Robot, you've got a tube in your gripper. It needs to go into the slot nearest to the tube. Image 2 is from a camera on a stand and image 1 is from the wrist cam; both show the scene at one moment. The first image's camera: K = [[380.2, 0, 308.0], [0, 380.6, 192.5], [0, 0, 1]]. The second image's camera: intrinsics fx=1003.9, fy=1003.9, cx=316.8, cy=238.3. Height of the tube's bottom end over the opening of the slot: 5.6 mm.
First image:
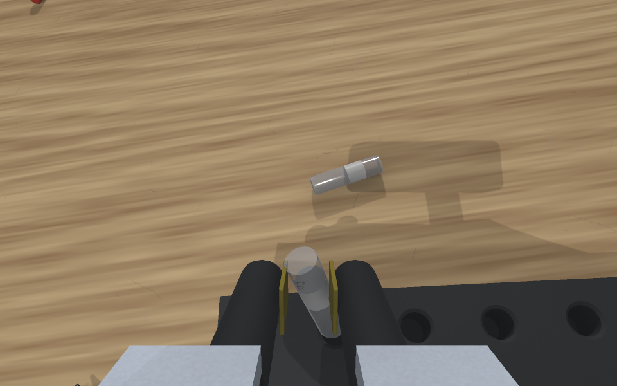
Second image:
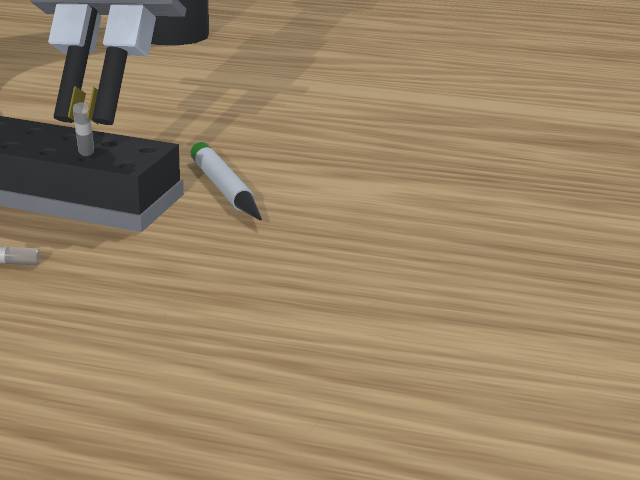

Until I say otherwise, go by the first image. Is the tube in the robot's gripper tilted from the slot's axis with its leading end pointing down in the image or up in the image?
down

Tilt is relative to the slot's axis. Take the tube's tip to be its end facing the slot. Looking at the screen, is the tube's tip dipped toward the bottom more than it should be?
Yes

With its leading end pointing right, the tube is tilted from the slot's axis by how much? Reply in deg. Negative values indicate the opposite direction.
11

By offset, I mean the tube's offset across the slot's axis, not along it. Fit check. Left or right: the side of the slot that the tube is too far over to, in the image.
Left

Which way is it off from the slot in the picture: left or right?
Left

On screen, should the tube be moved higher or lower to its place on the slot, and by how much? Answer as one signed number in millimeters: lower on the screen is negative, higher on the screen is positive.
-1 mm
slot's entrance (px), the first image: x=335, y=330
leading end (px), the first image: x=333, y=325
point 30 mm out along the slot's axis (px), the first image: x=331, y=317
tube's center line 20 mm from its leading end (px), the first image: x=317, y=295
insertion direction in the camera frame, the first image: [0.10, 0.44, 0.89]
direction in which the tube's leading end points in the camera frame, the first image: [0.29, 0.72, 0.64]
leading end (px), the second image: x=86, y=150
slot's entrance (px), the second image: x=86, y=158
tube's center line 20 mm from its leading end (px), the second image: x=83, y=129
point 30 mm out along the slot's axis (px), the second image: x=83, y=115
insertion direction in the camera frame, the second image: [-0.03, 0.89, 0.45]
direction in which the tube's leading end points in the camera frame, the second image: [-0.09, 0.63, 0.77]
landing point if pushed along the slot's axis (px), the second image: x=87, y=158
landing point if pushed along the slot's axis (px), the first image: x=333, y=327

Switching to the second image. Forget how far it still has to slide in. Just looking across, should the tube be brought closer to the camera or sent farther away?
farther away

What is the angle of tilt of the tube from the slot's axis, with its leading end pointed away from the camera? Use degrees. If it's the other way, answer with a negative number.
24

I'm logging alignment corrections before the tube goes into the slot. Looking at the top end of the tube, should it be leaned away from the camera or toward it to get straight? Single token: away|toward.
away
